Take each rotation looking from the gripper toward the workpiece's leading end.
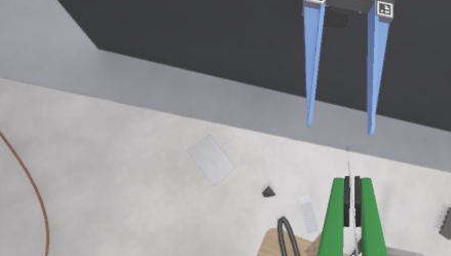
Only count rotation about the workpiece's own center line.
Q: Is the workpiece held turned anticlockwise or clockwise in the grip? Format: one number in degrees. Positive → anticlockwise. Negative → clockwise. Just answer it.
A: 4
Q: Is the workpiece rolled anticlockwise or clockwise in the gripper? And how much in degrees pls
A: 4 deg anticlockwise
